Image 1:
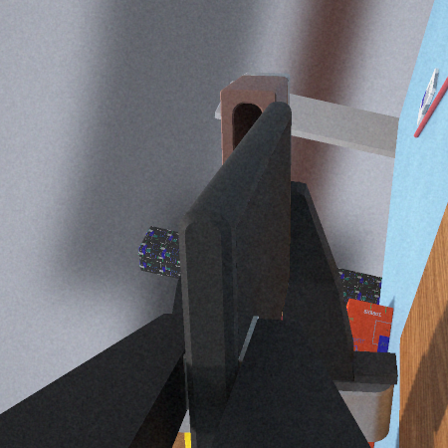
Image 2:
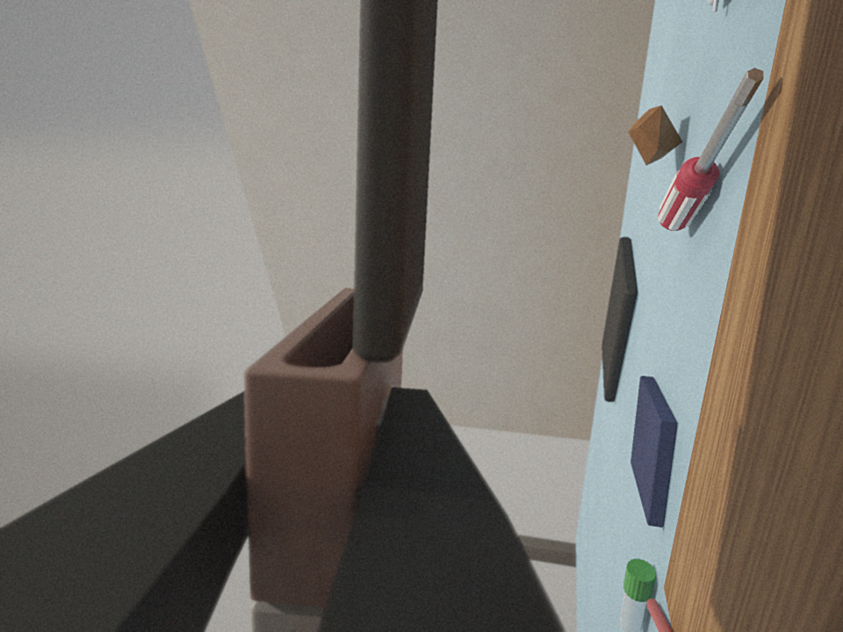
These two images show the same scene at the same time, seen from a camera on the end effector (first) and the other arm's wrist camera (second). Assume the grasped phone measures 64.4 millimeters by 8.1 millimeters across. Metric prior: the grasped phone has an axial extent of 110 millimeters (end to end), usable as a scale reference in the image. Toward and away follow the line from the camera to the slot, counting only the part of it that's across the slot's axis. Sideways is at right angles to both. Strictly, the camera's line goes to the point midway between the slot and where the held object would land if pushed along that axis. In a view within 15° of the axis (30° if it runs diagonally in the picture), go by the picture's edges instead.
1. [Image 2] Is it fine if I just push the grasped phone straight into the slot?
No. Shift the grasped phone 1.03 cm left. Then push it straight in.
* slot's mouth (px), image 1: (249, 201)
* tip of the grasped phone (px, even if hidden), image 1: (278, 197)
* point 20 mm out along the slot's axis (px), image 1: (239, 221)
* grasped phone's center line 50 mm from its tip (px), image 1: (258, 255)
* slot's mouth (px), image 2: (349, 318)
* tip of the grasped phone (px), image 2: (396, 319)
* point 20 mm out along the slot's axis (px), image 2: (350, 225)
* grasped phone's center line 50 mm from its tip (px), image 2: (406, 74)
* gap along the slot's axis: 0.01 cm
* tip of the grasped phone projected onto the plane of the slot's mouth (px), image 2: (396, 319)
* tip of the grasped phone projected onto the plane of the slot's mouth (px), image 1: (278, 197)
